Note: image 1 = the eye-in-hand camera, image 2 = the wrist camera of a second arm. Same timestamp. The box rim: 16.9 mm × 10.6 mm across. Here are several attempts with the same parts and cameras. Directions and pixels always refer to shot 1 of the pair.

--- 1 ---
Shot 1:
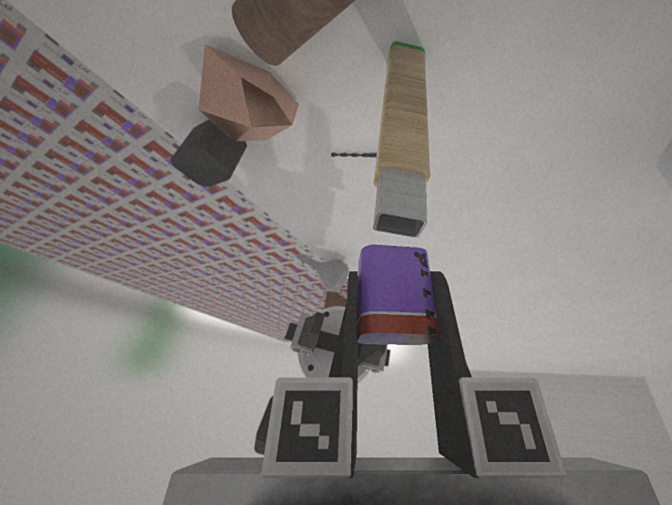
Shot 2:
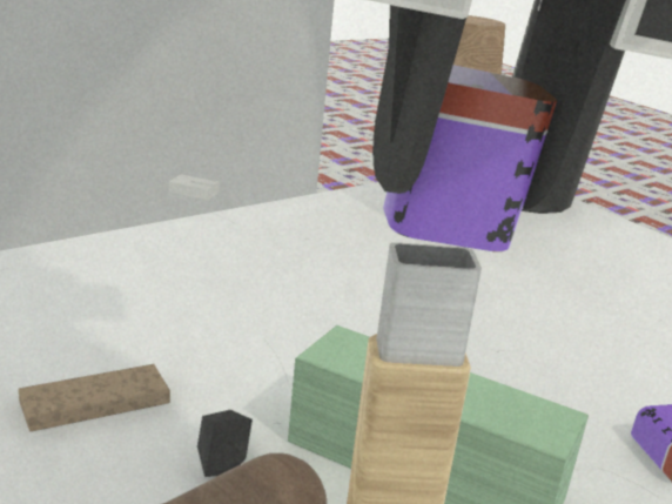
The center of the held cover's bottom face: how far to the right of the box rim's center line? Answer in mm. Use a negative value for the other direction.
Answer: -2.0
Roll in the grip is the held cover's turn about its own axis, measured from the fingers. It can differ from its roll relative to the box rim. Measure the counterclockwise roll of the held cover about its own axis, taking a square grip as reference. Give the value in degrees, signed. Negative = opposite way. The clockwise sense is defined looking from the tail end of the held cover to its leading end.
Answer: -8
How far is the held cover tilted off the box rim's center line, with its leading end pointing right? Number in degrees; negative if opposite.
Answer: -6
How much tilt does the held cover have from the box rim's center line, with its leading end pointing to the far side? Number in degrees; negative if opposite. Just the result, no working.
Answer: -1
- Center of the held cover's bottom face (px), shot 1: (391, 257)
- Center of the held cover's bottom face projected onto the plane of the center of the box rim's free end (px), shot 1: (392, 236)

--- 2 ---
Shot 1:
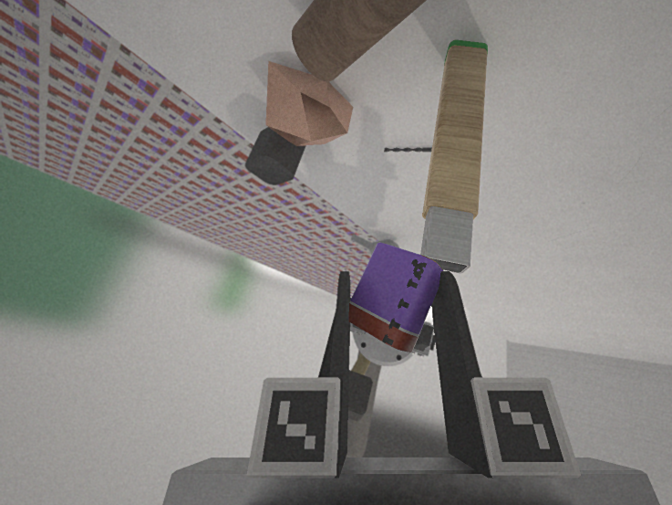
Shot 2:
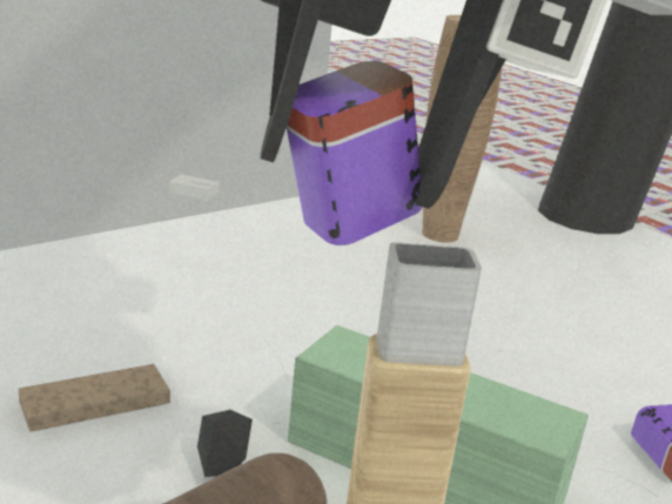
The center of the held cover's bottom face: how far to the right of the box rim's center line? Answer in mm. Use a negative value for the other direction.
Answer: -11.5
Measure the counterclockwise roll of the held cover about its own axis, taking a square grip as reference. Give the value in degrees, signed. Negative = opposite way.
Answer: 33
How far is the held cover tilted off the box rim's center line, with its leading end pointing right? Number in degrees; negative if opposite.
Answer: 15
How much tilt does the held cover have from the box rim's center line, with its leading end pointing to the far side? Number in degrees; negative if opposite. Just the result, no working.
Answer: -8
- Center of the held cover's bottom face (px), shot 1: (410, 257)
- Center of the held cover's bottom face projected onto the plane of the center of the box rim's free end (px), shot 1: (411, 248)

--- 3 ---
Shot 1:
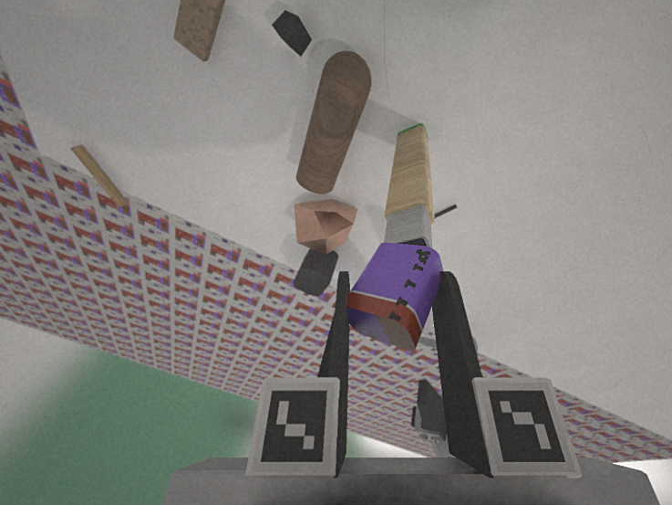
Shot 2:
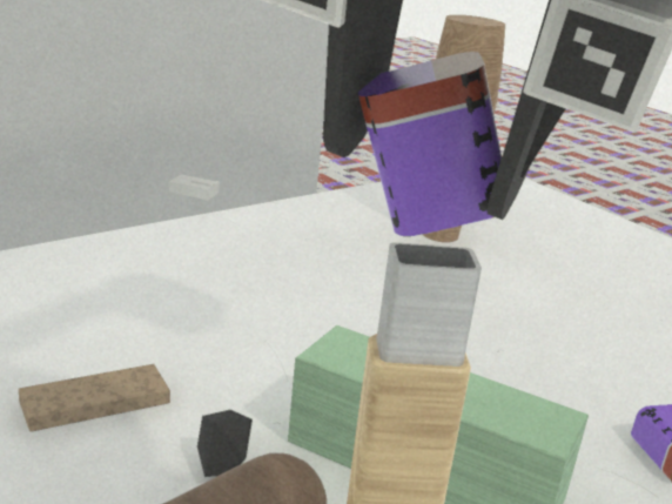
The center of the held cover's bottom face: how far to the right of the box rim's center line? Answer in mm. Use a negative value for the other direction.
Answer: 1.1
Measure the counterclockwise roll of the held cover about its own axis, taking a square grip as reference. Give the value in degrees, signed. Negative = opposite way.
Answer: 23
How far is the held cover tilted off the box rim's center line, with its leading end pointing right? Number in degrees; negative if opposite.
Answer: 20
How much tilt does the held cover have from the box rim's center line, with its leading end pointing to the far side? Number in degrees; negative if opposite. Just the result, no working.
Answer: -6
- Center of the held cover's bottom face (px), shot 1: (410, 260)
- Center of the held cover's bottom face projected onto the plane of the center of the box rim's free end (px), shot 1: (411, 244)
